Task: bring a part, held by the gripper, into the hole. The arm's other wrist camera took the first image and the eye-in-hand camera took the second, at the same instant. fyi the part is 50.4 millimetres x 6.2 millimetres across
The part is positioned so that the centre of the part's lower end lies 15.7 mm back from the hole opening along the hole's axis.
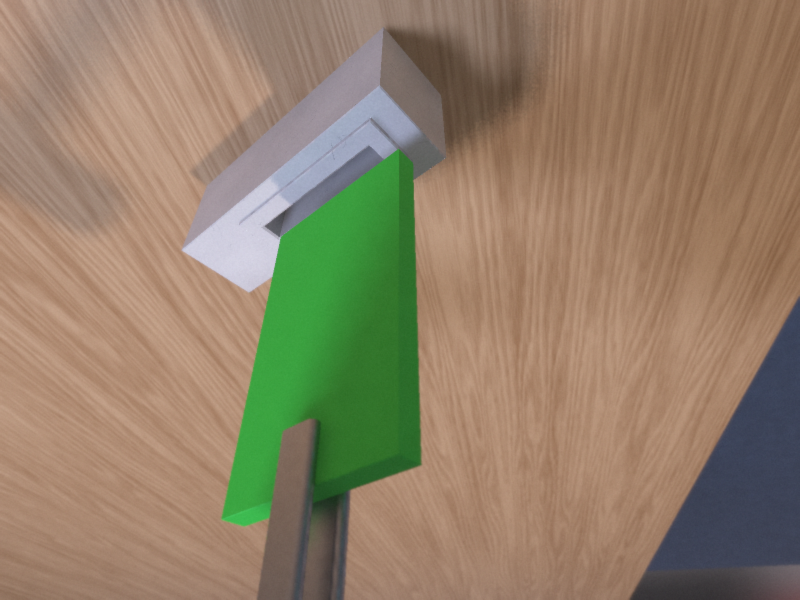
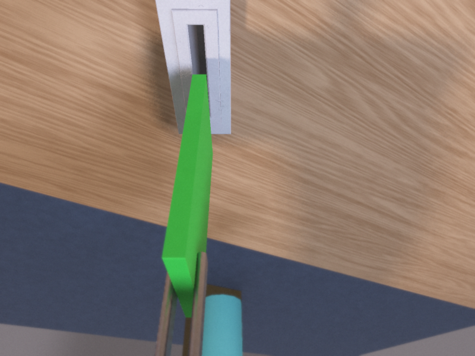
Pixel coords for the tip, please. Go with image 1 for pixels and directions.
[342, 201]

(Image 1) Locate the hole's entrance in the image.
[320, 196]

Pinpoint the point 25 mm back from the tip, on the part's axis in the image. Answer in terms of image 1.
[336, 261]

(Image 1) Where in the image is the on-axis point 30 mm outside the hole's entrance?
[310, 259]

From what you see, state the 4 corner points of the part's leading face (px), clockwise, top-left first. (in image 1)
[280, 236], [398, 148], [413, 162], [295, 246]

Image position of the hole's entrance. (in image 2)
[200, 77]

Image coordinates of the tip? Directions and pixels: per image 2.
[203, 118]

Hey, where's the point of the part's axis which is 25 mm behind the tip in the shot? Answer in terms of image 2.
[200, 153]

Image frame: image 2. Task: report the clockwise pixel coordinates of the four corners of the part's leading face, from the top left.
[192, 74], [206, 74], [212, 153], [202, 153]

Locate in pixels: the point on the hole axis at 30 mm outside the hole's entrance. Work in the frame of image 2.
[195, 114]

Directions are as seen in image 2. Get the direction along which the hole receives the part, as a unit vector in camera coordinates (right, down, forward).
[-0.01, -0.76, 0.65]

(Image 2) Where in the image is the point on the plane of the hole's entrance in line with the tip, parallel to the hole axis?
[205, 100]

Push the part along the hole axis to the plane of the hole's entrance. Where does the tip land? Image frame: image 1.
[346, 170]

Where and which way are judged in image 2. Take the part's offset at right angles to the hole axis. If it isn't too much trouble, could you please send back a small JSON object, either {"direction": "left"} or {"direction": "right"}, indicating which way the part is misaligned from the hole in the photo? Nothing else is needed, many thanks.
{"direction": "right"}

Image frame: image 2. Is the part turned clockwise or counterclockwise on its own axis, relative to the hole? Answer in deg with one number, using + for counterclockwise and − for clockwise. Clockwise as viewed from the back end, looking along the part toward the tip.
0.5

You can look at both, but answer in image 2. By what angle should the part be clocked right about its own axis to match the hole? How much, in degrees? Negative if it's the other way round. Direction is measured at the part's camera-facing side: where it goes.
0.5

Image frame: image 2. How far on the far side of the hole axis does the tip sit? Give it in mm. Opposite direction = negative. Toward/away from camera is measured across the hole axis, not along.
13.5

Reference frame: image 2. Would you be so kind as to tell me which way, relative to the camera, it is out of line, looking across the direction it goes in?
Away from the camera

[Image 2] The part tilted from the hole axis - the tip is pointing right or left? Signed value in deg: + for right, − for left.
0.6

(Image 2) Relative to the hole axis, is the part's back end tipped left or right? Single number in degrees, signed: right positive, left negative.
-0.6

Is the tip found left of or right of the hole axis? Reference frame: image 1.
right

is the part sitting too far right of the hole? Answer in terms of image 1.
yes

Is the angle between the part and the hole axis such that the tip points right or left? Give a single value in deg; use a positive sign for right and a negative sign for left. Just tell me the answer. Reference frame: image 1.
-0.5
